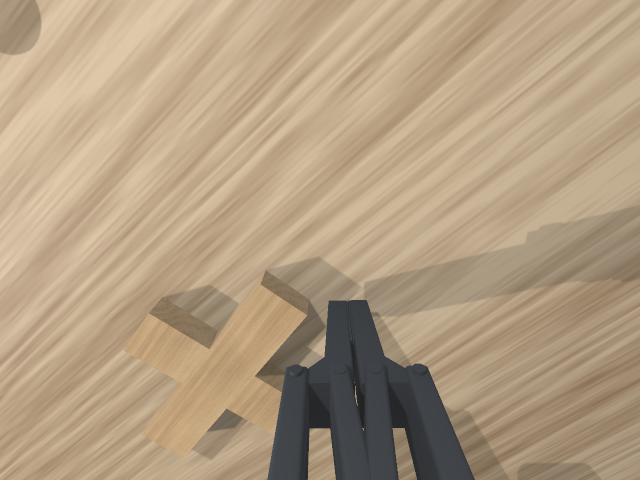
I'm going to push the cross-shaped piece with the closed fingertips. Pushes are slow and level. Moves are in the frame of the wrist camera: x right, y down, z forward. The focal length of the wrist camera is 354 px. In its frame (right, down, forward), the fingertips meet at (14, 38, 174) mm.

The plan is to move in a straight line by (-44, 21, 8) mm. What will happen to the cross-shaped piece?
It slides, and turns counterclockwise by about 15° (seen from above).
